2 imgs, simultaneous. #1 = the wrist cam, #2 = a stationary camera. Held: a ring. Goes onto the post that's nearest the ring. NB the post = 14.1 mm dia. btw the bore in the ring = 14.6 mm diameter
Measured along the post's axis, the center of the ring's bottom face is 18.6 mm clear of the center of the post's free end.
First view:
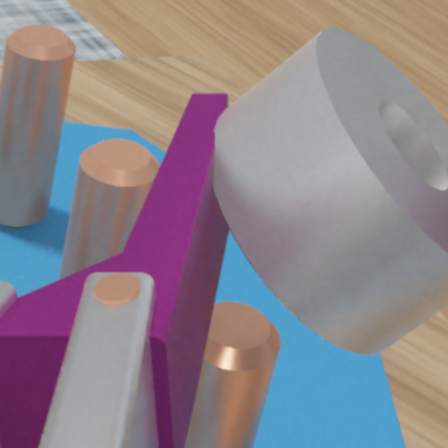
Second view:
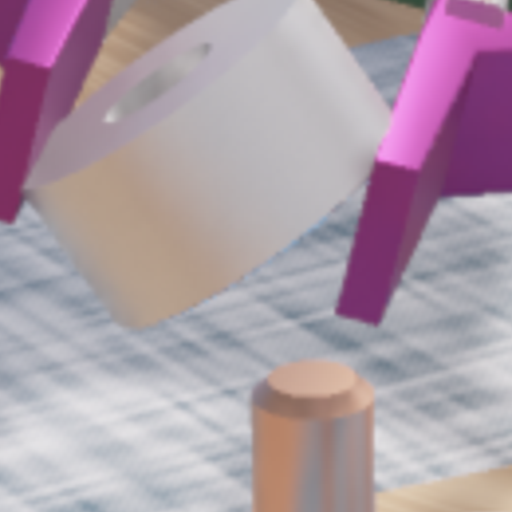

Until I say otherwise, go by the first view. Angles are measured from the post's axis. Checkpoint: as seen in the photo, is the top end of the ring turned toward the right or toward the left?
right
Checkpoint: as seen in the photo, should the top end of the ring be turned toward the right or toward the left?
left
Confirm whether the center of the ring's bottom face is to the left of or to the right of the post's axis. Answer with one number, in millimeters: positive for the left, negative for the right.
-5.9
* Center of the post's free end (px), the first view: (236, 324)
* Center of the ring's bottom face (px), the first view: (305, 226)
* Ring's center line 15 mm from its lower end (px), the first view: (386, 164)
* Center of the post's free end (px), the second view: (312, 378)
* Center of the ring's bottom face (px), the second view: (258, 223)
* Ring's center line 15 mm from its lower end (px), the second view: (182, 117)
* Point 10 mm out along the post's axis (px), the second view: (311, 296)
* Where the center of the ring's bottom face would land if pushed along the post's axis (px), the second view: (260, 375)
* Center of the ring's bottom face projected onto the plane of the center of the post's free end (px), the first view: (276, 333)
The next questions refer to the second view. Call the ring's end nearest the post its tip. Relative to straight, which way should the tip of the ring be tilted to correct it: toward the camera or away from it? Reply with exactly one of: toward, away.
away
